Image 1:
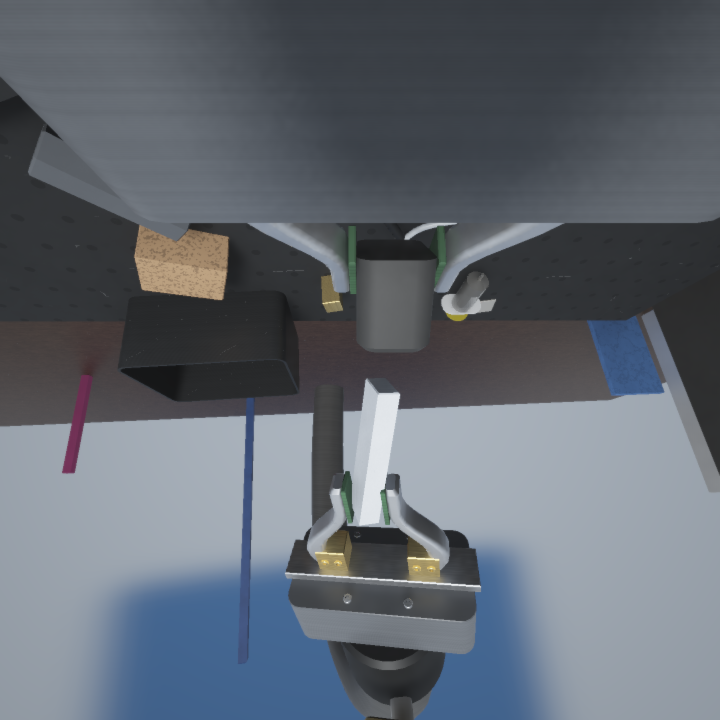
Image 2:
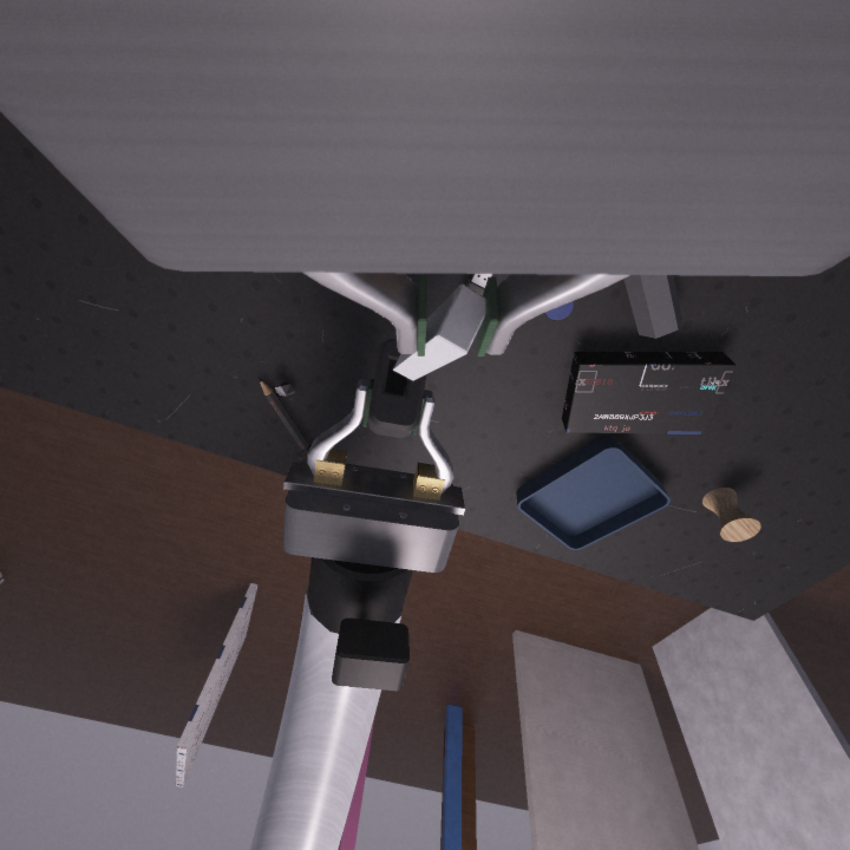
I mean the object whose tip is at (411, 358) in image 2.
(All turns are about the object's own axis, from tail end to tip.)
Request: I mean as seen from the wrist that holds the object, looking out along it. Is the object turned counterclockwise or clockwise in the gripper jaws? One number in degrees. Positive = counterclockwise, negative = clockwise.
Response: -27
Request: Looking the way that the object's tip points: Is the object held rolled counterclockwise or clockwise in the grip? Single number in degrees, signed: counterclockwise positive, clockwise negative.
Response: -27
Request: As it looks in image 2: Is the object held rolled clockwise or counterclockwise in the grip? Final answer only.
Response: Clockwise
